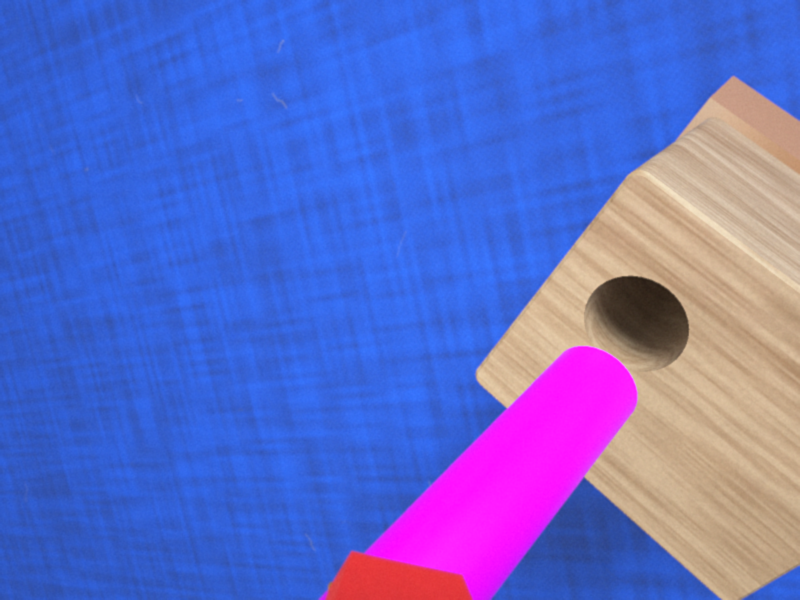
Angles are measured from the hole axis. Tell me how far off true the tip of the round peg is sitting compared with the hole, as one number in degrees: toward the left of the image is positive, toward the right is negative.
-6°

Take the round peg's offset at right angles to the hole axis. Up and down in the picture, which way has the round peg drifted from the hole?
Down

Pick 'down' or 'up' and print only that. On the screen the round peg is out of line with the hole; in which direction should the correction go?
up

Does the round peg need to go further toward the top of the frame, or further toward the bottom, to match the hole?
Further toward the top

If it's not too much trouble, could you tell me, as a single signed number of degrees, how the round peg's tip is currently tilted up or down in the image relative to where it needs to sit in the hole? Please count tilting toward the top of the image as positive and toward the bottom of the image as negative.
+7°

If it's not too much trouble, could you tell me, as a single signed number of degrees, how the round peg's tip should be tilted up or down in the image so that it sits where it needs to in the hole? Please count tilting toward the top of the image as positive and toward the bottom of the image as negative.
-7°

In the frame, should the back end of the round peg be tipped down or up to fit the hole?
up

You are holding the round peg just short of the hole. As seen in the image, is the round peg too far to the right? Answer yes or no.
No

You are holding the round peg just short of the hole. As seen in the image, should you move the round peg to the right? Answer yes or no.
Yes

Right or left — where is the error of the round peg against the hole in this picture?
Left
